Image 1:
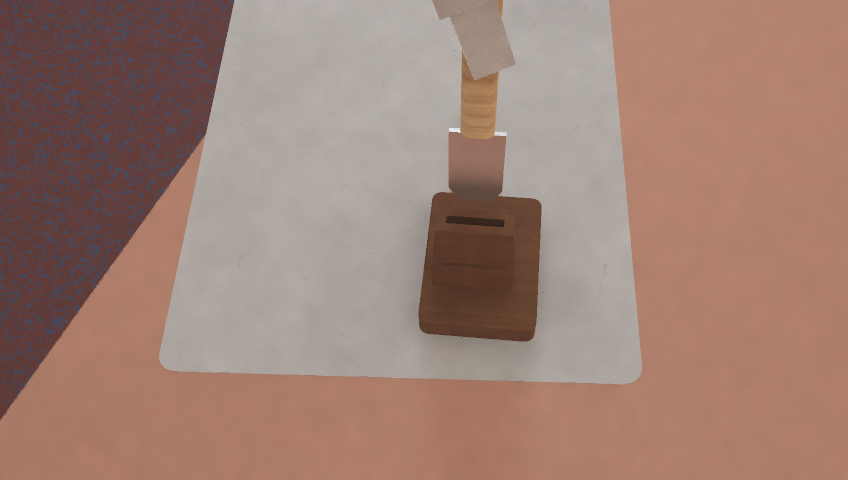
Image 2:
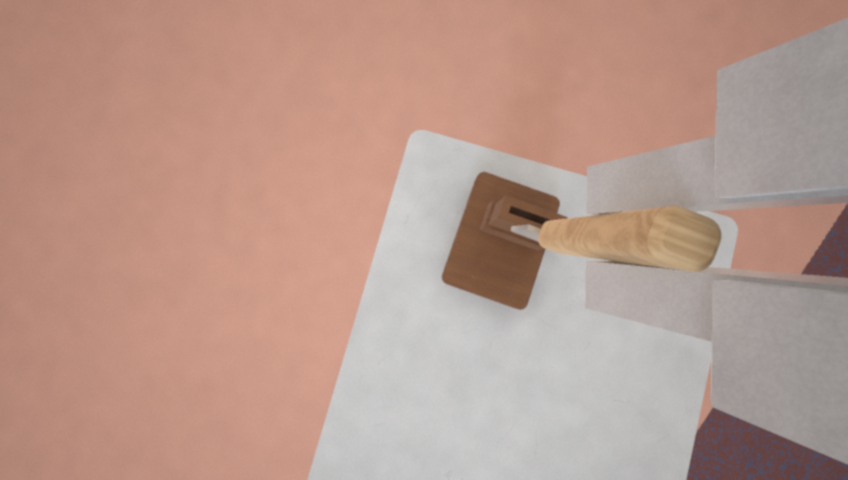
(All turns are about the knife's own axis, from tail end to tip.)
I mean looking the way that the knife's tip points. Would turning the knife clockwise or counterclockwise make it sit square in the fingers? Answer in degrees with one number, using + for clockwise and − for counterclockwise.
-20
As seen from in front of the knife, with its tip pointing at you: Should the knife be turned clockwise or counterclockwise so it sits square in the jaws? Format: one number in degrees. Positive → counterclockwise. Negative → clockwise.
-20
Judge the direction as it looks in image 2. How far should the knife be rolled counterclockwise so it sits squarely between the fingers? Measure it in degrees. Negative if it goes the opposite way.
20
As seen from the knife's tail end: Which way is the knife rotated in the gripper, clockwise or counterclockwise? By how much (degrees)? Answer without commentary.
20° clockwise
